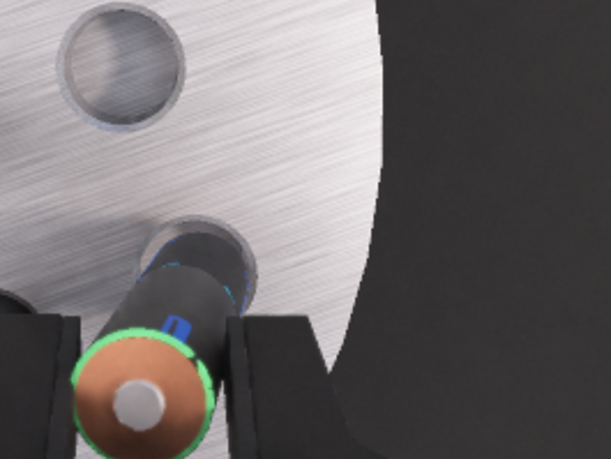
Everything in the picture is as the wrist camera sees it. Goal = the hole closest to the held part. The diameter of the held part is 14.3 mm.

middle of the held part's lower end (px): (198, 281)
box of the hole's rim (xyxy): [138, 221, 250, 331]
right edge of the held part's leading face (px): (248, 282)
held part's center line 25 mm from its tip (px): (175, 329)
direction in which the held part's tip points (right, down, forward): [0.11, -0.14, 0.98]
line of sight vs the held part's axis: 15 deg
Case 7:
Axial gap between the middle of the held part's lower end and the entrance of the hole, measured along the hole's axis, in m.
Hard to tell when looking along the axis: roughly 0.0050 to 0.0220 m. A look from the side would help.
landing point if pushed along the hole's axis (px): (195, 265)
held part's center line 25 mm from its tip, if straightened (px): (206, 329)
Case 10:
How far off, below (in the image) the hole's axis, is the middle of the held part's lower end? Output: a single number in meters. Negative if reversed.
-0.0018
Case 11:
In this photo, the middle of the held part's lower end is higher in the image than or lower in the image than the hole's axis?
higher
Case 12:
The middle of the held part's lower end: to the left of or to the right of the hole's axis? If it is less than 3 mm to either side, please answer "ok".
ok
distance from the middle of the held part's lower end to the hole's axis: 0.0018 m
